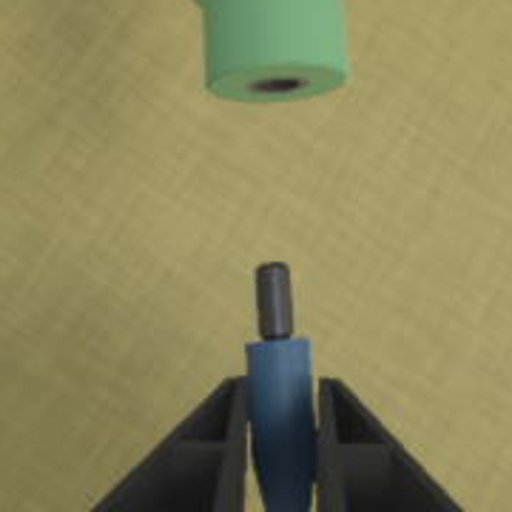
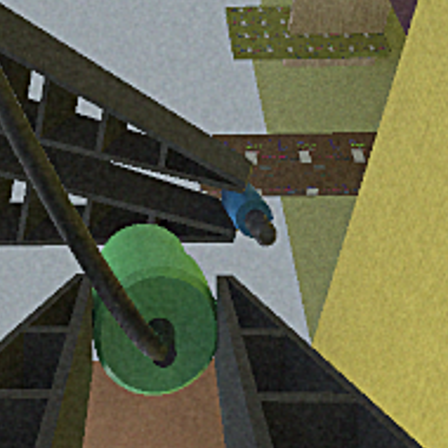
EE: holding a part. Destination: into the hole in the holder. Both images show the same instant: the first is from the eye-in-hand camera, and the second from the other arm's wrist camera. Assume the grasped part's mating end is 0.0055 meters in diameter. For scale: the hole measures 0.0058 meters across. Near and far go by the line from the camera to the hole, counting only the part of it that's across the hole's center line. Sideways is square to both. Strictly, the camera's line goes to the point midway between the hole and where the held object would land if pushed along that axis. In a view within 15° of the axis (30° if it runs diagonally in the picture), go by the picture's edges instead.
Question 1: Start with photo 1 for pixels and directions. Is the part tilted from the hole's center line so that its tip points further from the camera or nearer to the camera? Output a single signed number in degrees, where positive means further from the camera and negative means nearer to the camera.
0
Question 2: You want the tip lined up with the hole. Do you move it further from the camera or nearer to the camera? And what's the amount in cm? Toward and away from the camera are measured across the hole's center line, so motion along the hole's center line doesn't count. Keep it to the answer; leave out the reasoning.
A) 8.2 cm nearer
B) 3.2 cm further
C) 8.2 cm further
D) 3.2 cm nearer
D
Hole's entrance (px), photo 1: [278, 85]
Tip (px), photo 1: [271, 263]
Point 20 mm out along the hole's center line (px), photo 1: [290, 247]
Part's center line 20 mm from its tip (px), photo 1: [281, 406]
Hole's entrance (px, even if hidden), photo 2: [142, 269]
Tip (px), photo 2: [267, 236]
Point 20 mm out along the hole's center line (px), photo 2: [132, 230]
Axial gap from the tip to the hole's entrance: 1.9 cm
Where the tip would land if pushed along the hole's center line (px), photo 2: [295, 273]
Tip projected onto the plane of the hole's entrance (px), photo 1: [263, 138]
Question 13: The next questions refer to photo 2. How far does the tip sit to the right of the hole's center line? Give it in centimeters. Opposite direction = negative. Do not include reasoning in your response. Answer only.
2.7
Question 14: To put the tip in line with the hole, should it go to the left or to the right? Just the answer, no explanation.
Left
